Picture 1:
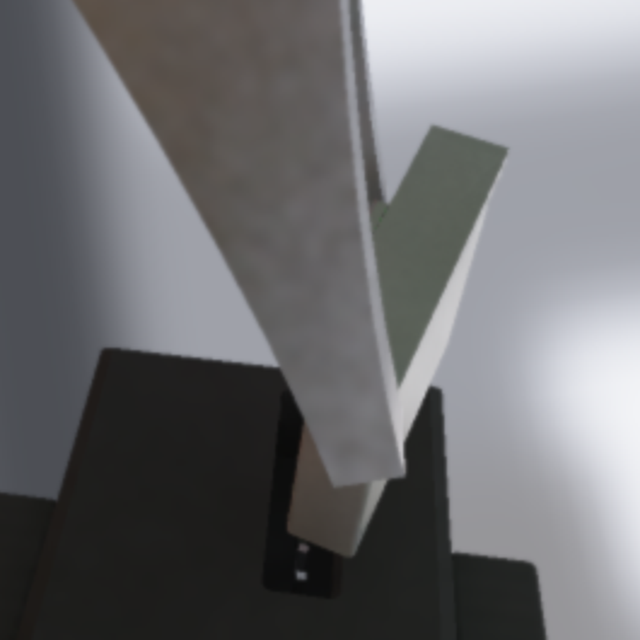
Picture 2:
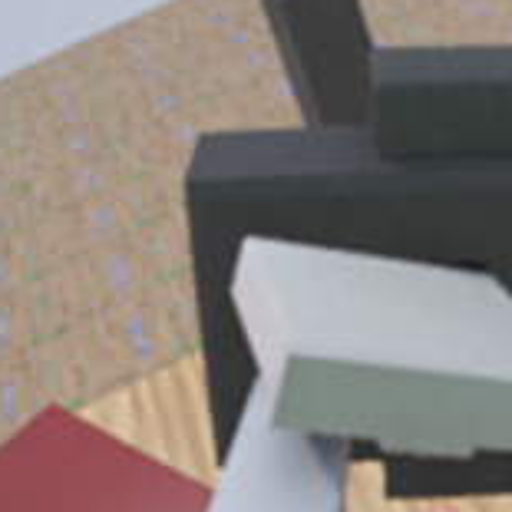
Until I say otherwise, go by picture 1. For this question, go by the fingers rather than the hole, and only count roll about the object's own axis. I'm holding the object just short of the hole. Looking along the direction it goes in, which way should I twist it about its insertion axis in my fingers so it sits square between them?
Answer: Counterclockwise

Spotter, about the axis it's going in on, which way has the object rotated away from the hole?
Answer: Clockwise

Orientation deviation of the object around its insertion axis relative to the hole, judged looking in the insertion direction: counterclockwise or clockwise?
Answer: clockwise

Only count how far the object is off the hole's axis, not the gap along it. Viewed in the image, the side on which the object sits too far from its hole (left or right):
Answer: Right

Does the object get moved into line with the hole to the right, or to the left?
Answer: left

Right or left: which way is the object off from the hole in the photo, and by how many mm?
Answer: Right, 4.4 mm

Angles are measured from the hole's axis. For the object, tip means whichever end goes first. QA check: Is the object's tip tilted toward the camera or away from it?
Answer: The tip is tilted 13° away from the camera.

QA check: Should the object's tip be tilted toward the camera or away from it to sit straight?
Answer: The tip should be tilted 13° toward the camera.

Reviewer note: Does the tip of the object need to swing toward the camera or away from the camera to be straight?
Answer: The tip needs to swing 13° toward the camera.
